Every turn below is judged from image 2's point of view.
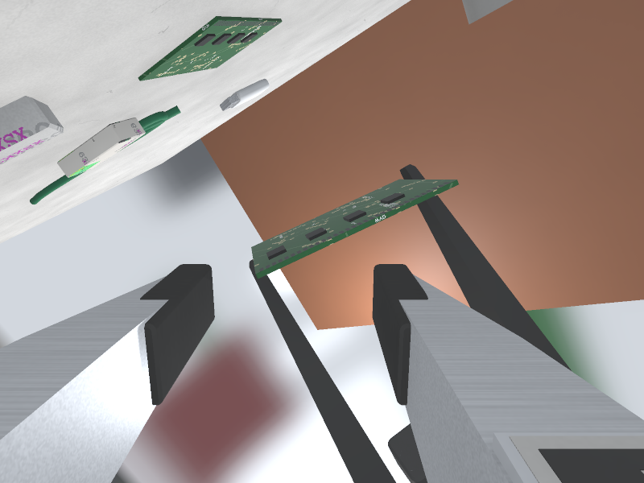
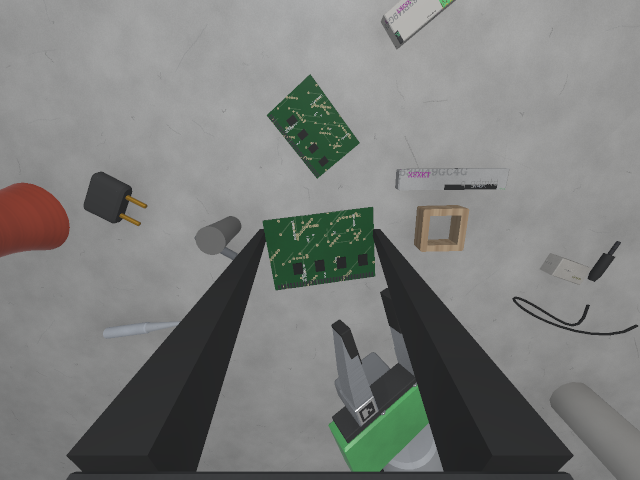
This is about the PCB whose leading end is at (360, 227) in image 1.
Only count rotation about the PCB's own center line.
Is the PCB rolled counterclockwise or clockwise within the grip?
counterclockwise
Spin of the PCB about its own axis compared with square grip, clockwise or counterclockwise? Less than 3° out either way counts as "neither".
counterclockwise
